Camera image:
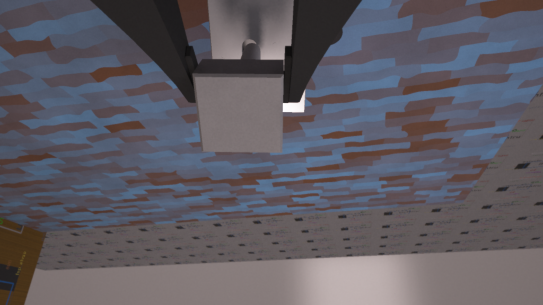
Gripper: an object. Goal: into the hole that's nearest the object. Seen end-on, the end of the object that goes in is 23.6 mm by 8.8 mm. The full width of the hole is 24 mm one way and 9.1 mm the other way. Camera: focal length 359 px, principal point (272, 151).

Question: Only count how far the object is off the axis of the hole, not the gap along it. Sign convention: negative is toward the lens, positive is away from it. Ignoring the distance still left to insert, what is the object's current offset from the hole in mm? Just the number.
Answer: -5

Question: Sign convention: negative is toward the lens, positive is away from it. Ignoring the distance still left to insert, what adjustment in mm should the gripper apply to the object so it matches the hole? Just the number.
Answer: 5

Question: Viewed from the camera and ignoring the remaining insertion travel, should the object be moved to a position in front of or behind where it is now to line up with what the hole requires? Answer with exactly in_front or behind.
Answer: behind

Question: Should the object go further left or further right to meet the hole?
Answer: left

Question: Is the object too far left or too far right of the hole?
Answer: right

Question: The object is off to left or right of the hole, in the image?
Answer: Right

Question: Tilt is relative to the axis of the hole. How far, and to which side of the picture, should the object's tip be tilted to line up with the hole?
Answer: 2° to the left

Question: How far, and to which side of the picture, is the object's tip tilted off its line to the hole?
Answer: 2° to the right

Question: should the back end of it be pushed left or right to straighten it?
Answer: right
